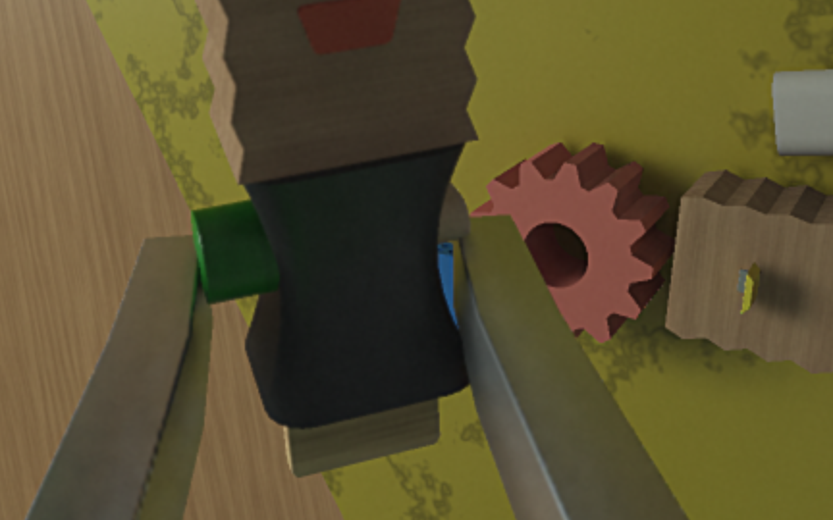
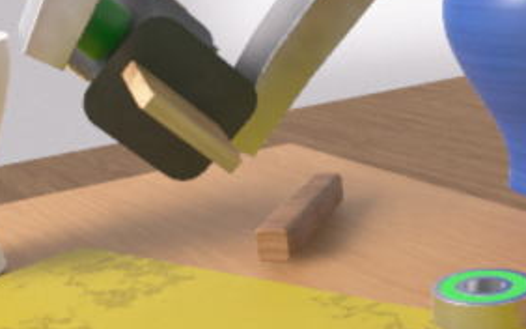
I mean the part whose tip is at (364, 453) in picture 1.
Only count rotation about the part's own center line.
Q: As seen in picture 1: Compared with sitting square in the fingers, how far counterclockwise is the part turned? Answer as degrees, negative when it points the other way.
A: 12.7

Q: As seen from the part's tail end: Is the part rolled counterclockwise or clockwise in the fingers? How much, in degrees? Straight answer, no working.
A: 12.7° counterclockwise

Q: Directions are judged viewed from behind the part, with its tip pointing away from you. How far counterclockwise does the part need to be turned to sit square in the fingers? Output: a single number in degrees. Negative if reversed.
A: -12.7

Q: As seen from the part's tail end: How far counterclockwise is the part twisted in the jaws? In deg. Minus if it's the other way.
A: 12.7
